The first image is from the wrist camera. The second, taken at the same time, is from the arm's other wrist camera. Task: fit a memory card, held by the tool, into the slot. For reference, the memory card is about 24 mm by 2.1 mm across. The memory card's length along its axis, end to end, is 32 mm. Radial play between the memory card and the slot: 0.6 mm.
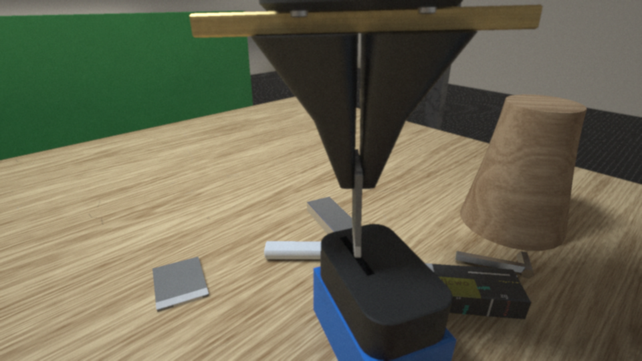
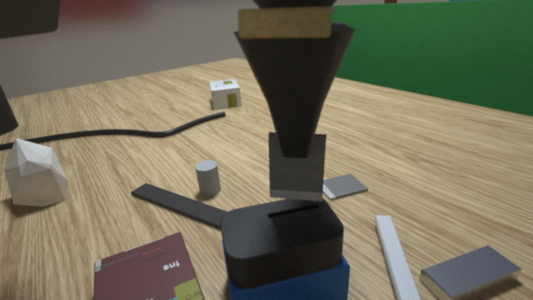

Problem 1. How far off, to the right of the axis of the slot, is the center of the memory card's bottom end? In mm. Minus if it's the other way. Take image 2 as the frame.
1.1
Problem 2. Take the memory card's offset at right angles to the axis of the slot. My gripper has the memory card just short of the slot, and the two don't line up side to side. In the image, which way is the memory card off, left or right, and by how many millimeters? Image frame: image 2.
Right, 1.1 mm
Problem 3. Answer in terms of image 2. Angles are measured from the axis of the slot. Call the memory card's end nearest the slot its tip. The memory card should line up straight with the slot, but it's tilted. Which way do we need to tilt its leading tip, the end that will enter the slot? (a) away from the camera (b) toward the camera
a
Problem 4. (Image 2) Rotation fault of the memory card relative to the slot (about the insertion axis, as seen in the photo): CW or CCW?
CW
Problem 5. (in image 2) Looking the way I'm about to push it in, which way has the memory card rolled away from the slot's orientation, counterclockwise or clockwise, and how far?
Clockwise, 23°.
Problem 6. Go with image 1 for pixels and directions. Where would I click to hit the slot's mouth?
[356, 254]
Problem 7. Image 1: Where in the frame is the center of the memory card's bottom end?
[355, 238]
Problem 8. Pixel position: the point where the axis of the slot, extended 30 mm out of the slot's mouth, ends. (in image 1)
[360, 186]
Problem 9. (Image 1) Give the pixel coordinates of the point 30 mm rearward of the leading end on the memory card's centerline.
[357, 166]
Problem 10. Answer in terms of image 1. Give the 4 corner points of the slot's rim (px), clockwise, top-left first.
[339, 237], [346, 235], [375, 274], [367, 276]
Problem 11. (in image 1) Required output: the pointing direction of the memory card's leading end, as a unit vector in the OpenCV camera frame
[0.02, 0.91, 0.42]
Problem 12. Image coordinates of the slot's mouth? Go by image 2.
[293, 210]
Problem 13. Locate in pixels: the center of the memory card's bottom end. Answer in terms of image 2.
[295, 198]
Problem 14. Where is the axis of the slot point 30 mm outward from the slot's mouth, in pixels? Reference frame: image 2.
[292, 154]
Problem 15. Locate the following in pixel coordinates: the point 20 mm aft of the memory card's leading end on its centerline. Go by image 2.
[296, 159]
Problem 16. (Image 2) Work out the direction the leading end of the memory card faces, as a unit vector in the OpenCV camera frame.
[0.02, 0.91, 0.42]
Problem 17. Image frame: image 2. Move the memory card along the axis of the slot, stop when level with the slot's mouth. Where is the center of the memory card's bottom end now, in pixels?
[296, 210]
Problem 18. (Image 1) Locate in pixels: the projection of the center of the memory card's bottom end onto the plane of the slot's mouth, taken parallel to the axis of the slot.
[354, 252]
